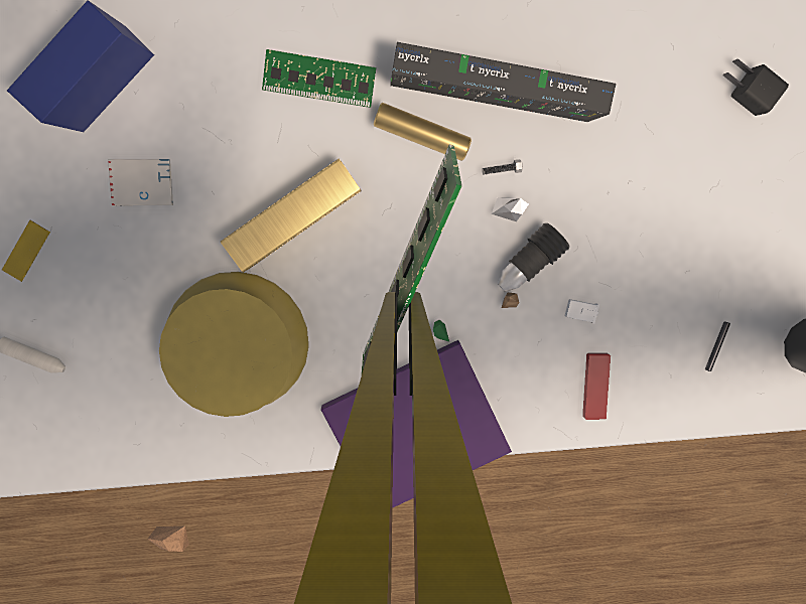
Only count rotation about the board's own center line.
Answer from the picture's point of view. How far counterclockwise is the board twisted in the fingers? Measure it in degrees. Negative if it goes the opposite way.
-20

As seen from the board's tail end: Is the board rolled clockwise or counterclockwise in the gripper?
Clockwise

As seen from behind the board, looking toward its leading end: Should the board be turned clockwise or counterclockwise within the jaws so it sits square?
Counterclockwise
